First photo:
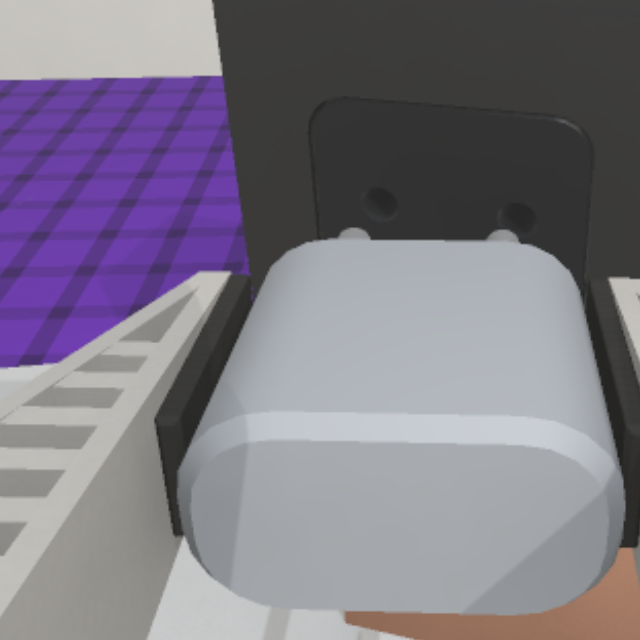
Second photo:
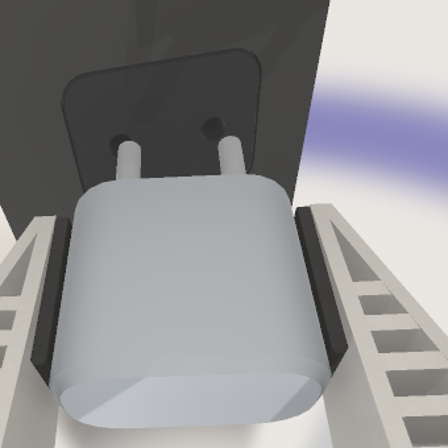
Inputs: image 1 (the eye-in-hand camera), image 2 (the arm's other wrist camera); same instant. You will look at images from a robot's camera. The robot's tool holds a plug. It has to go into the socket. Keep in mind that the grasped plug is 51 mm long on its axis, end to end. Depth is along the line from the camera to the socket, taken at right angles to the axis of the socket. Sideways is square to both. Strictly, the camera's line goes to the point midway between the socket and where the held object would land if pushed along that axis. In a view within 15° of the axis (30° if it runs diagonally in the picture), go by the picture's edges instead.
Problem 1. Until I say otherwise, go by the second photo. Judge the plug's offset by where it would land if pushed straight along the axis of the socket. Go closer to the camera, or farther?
Farther.
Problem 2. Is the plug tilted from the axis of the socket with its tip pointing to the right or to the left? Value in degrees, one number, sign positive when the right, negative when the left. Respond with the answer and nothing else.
14
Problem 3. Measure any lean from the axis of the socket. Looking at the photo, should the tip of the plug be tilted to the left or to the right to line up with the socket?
To the left.
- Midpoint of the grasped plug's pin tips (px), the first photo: (428, 242)
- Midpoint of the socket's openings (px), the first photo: (446, 212)
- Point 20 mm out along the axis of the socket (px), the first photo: (403, 293)
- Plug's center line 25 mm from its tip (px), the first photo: (417, 347)
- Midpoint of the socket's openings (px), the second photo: (167, 137)
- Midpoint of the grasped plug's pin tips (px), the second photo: (179, 146)
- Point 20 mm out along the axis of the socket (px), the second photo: (194, 198)
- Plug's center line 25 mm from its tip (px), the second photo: (183, 246)
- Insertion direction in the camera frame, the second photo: [-0.25, -0.73, 0.63]
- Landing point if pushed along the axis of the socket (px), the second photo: (172, 130)
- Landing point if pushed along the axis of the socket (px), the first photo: (440, 221)
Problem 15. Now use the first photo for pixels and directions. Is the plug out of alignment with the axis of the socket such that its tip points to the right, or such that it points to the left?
Left
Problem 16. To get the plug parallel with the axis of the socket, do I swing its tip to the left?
No
